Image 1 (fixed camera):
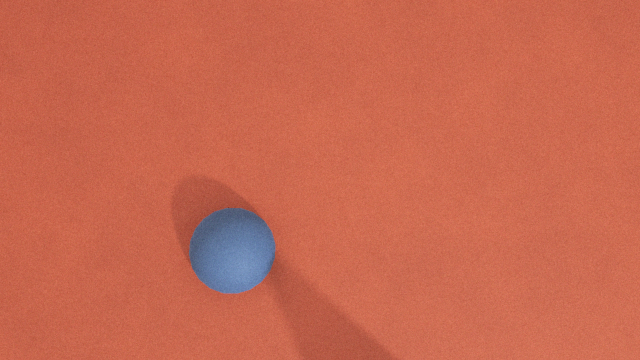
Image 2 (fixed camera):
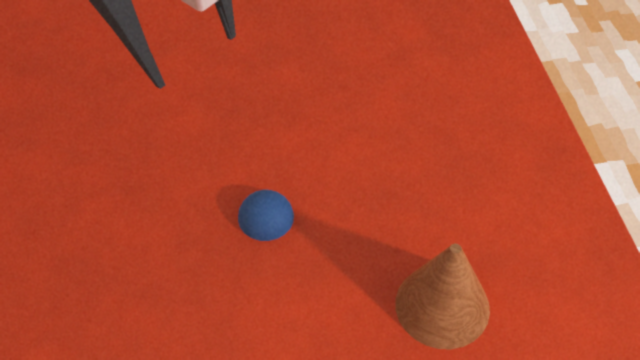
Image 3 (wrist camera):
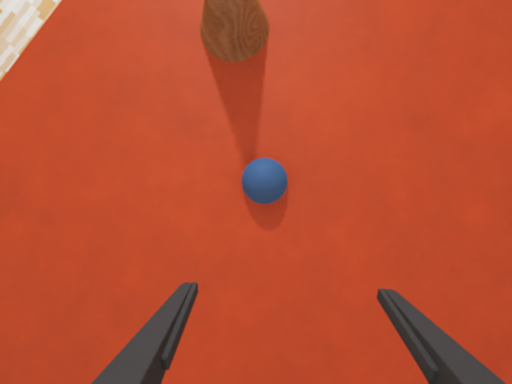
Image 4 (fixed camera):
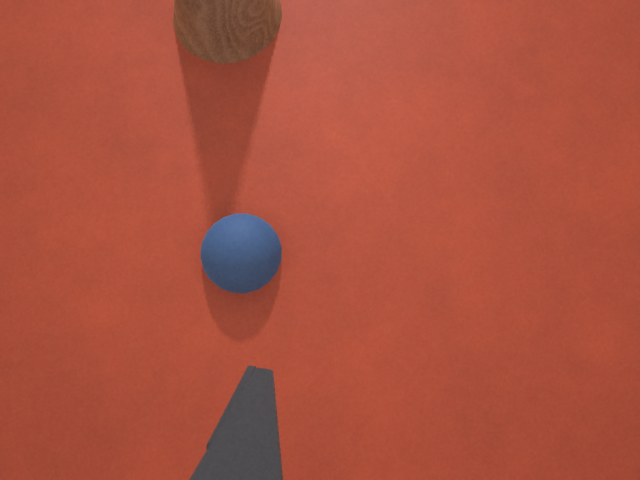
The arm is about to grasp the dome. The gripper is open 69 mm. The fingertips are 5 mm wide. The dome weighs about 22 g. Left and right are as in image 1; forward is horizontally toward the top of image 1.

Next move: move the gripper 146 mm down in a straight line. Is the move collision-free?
Yes
